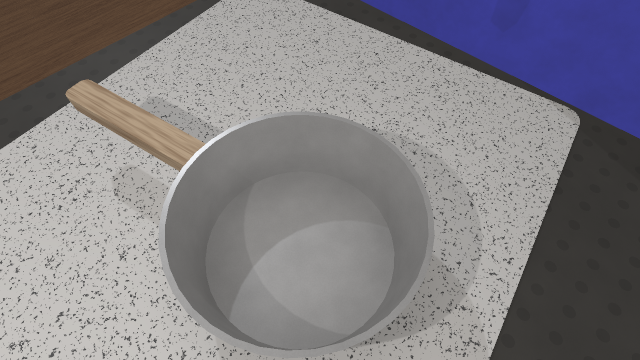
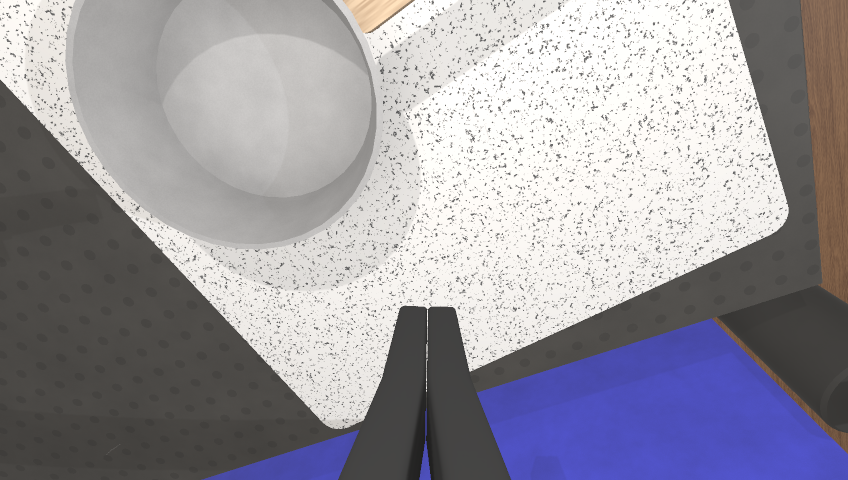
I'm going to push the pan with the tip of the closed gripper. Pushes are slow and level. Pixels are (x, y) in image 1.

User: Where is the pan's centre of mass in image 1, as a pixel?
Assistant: (291, 232)
